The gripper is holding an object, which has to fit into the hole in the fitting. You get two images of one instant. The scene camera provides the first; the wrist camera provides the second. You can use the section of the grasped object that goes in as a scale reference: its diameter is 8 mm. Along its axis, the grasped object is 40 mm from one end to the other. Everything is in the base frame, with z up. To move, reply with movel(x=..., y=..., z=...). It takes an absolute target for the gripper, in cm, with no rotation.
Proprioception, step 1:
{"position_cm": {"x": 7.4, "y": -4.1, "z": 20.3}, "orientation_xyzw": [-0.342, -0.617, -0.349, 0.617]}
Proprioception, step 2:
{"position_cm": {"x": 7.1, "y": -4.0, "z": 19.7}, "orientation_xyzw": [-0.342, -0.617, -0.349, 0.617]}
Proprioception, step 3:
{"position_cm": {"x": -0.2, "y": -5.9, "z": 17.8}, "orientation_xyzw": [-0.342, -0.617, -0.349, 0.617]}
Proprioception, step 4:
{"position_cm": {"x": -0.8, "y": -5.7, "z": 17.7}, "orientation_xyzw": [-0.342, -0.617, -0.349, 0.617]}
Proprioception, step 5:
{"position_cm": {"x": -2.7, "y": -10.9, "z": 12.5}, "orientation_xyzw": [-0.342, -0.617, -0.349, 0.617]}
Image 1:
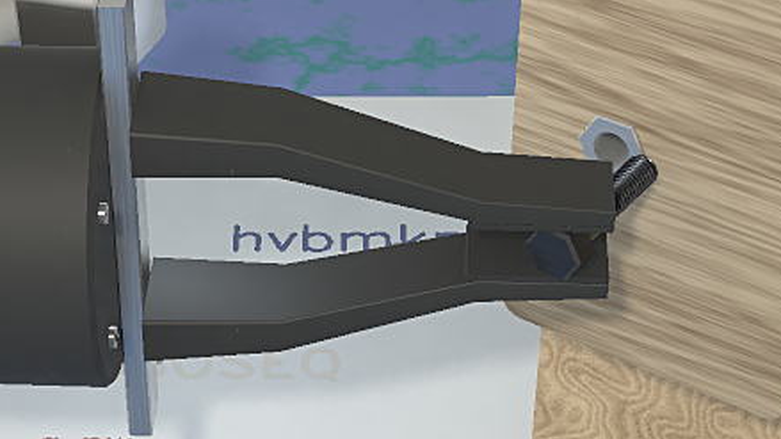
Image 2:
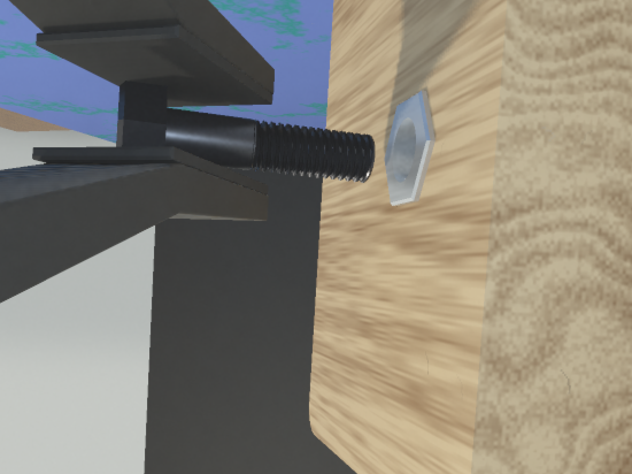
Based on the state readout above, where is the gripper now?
{"x": -2.7, "y": -10.9, "z": 12.5}

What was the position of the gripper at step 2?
{"x": 7.1, "y": -4.0, "z": 19.7}
